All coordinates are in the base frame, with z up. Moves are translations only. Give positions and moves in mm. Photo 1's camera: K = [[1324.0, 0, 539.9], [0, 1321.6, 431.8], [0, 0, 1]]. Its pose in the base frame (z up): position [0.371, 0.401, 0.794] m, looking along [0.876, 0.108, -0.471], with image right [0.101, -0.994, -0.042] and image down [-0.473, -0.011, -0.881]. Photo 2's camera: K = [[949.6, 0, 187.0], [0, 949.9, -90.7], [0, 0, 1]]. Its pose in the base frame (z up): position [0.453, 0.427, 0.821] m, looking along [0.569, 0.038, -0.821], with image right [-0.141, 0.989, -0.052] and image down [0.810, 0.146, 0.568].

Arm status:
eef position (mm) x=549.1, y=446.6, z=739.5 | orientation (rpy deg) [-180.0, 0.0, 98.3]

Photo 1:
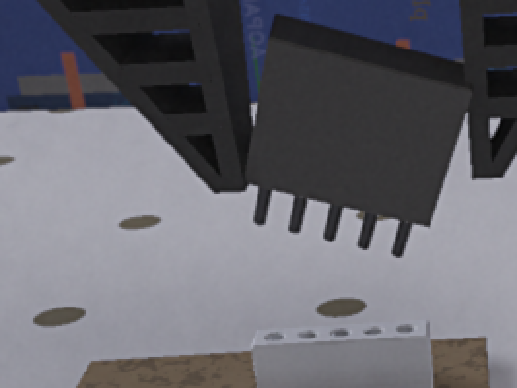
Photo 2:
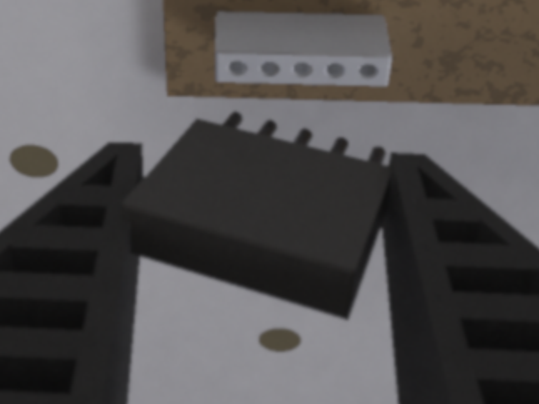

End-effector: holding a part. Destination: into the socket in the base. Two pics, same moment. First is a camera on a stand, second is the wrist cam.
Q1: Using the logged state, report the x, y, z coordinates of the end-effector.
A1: x=549.1, y=446.6, z=739.5
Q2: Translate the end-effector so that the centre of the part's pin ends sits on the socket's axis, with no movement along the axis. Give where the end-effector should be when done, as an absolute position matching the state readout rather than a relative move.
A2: x=553.0, y=447.7, z=739.5
